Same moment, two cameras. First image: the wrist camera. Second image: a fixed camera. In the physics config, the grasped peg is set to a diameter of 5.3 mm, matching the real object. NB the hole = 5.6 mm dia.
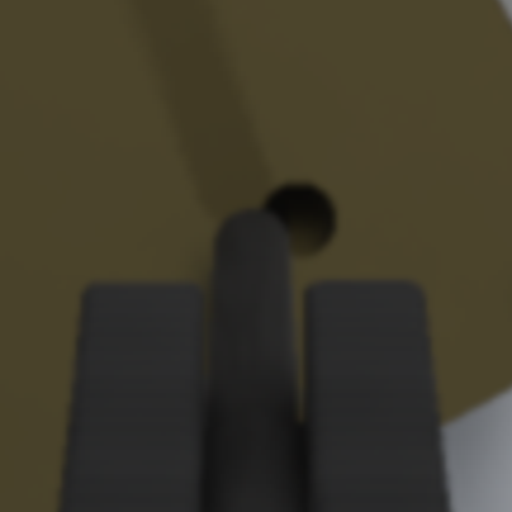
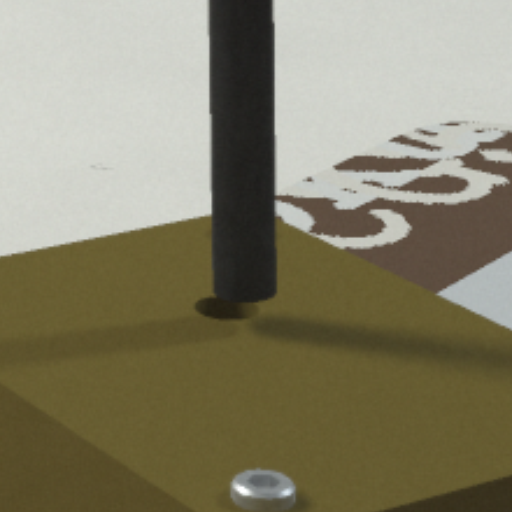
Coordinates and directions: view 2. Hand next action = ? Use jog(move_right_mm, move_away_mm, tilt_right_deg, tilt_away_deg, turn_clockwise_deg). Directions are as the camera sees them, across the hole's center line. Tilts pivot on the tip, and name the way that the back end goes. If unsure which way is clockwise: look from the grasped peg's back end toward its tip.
jog(-1.5, 3.1, 2, 0, 0)
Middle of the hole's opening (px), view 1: (298, 220)
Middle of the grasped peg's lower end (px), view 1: (251, 247)
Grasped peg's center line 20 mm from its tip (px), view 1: (252, 347)
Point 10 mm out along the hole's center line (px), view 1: (301, 269)
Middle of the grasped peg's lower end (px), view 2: (244, 291)
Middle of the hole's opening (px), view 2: (226, 308)
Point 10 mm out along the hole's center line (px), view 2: (229, 196)
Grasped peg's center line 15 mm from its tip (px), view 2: (242, 119)
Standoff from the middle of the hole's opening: 3 mm
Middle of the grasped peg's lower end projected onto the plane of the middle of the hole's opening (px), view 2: (243, 322)
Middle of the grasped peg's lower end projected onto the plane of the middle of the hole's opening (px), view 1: (251, 233)
